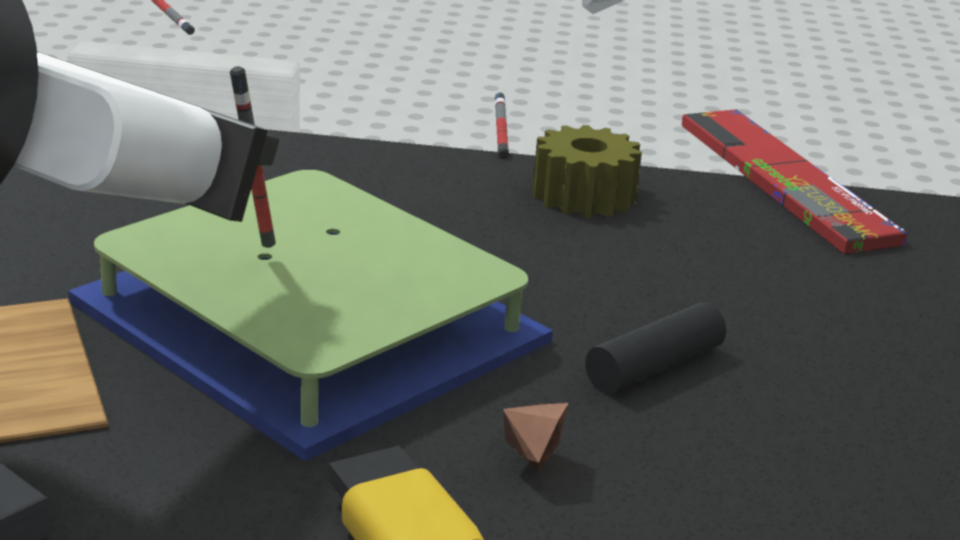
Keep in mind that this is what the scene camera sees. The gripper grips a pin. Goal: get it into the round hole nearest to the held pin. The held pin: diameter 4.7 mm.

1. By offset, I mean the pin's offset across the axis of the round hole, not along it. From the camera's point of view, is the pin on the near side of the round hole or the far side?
The near side.

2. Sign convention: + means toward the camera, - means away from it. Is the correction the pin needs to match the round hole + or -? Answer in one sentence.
The correction is -.

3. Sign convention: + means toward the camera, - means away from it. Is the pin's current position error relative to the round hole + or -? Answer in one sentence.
The error is +.

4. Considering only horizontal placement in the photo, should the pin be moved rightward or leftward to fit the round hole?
It should be moved leftward.

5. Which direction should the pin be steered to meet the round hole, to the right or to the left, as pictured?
It should be steered to the left.

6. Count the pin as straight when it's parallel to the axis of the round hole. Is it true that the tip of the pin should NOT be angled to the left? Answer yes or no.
no

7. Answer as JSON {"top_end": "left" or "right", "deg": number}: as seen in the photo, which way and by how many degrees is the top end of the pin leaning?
{"top_end": "left", "deg": 8.2}

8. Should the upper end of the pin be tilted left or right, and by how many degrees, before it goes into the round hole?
Right, 8.2 degrees

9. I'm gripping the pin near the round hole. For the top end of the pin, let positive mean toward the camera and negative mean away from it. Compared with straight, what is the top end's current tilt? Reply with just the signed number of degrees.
9.8

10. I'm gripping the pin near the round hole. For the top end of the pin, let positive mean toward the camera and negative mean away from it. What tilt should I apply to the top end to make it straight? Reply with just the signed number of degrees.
-9.8
